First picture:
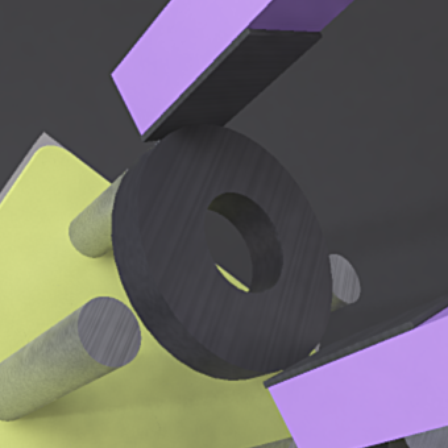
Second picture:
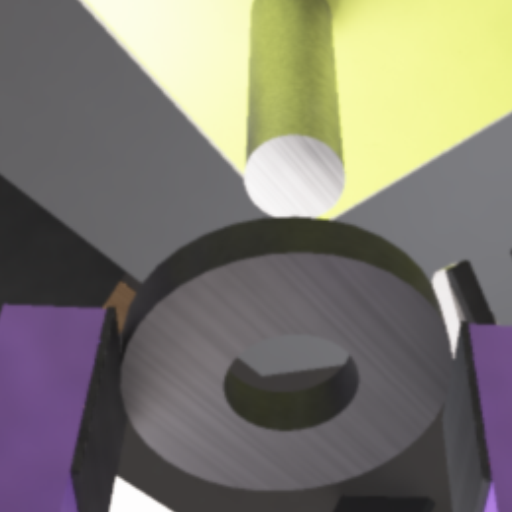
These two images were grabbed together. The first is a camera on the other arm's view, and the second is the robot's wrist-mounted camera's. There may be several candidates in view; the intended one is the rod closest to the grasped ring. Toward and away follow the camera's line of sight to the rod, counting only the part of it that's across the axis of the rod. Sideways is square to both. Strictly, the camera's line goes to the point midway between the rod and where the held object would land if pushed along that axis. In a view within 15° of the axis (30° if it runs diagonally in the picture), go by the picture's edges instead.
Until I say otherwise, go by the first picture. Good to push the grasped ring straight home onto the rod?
Not yet. Tilt the grasped ring's back end 4° up in the image, pivoting on its leading end. Move the grasped ring 2.0 mm down in the image and 1.0 mm away from the camera. Then push it straight on.
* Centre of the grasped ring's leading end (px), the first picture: (215,256)
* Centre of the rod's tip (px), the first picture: (110,330)
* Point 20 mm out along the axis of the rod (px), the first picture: (156,303)
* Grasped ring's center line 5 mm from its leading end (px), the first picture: (232,247)
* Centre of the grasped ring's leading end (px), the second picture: (287,346)
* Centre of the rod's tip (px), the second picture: (295,179)
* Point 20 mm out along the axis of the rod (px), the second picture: (297,246)
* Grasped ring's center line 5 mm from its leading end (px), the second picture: (290,368)
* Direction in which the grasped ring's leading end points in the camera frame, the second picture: [-0.18, -0.71, 0.68]
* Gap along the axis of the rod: 43.4 mm
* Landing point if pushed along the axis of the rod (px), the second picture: (285,184)
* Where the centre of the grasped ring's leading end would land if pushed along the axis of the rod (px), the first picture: (103,325)
